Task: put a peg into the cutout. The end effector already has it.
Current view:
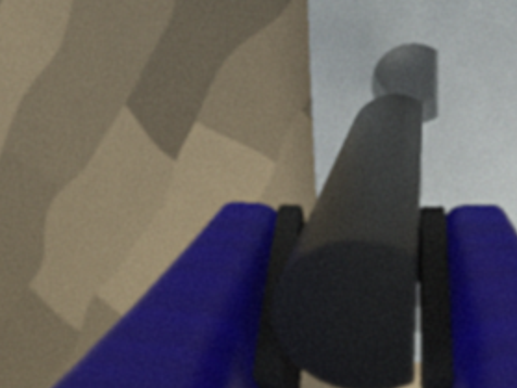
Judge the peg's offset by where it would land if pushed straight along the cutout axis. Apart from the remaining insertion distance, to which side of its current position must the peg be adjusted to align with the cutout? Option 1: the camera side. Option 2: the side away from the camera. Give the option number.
1

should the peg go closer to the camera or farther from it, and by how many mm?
closer to the camera, 4.1 mm

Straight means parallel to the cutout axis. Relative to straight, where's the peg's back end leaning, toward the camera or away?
It's leaning toward the camera.

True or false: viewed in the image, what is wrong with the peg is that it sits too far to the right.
False

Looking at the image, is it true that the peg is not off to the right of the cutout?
Yes

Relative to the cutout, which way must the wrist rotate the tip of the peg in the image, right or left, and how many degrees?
Left, 2 degrees
